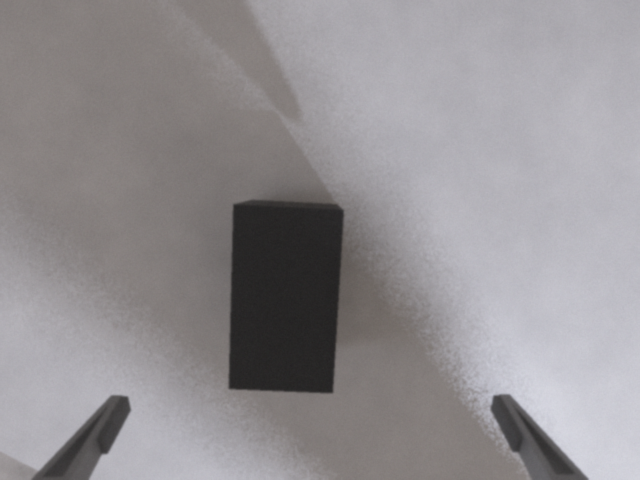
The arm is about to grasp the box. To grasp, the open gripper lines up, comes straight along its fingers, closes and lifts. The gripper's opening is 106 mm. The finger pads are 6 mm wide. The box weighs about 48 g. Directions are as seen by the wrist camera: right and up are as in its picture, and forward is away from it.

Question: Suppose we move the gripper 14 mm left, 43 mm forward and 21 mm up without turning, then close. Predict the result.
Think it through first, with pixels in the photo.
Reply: Open fingertips: (145, 306) and (411, 306)
Their height above the table: 62 mm
Way in: clear.
Between the pads: nothing. They close 9 mm short of it.
Answer: The fingers miss it, and close on air.

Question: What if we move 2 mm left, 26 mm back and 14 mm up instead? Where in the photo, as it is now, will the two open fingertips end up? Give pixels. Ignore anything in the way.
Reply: (70, 385) and (530, 384)

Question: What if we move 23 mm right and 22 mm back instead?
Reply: (184, 438) and (623, 436)

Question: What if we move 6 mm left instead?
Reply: (111, 402) and (472, 401)

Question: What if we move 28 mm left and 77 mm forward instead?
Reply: (145, 338) and (366, 338)

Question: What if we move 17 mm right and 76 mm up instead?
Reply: (187, 140) and (547, 143)

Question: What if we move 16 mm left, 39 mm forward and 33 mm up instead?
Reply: (134, 277) and (408, 278)

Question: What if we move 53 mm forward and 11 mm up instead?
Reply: (188, 325) and (439, 325)

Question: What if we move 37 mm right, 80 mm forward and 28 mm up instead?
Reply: (281, 280) and (498, 280)
